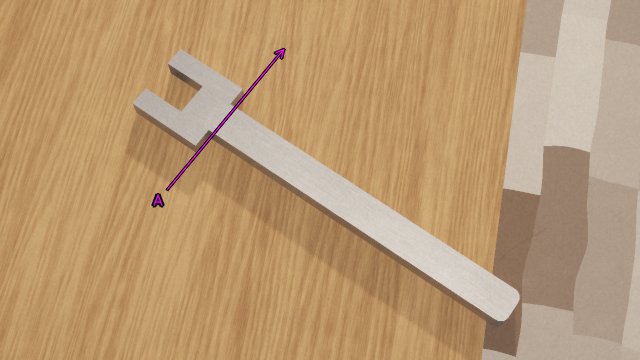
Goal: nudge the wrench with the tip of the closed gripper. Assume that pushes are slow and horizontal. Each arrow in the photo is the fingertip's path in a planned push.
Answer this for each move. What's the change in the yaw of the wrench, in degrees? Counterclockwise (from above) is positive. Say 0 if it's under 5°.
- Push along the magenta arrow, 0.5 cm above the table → -37
